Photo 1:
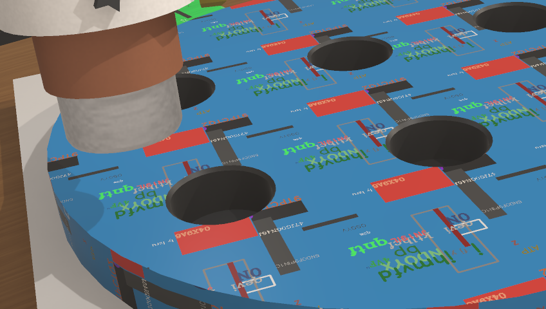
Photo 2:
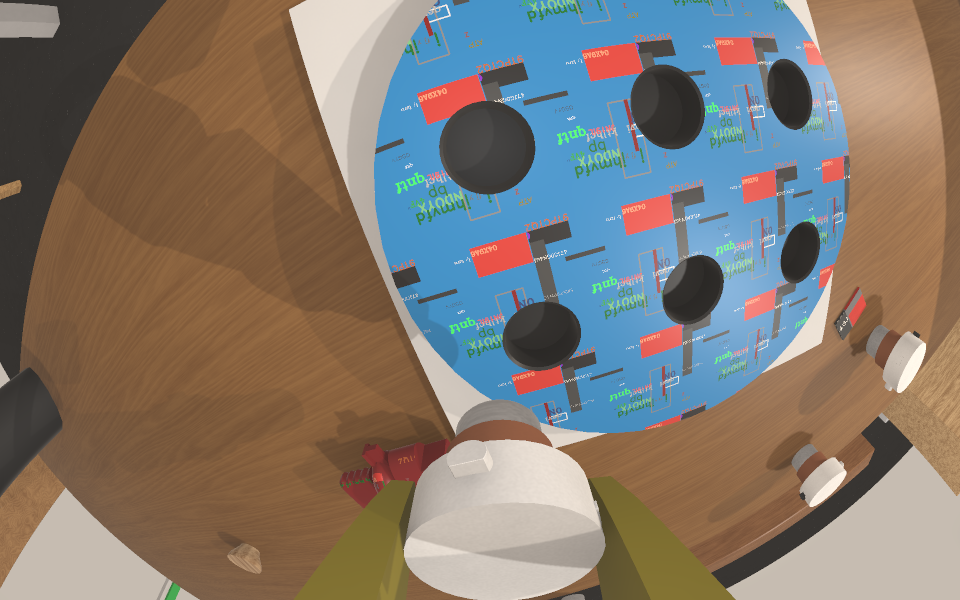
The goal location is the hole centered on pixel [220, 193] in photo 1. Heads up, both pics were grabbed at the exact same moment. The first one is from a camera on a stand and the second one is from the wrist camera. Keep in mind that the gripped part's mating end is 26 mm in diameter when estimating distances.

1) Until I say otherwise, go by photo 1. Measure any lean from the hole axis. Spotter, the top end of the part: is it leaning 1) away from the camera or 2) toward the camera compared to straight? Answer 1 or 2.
1

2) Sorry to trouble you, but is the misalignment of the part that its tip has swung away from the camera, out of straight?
No

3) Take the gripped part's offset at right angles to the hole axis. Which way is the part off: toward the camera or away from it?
Toward the camera, 13.2 mm.

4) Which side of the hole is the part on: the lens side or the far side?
the lens side

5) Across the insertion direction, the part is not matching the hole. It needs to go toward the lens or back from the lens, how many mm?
Back from the lens, 13.2 mm.

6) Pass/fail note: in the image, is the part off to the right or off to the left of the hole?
Off to the left

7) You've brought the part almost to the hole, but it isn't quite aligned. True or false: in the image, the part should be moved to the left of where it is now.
False
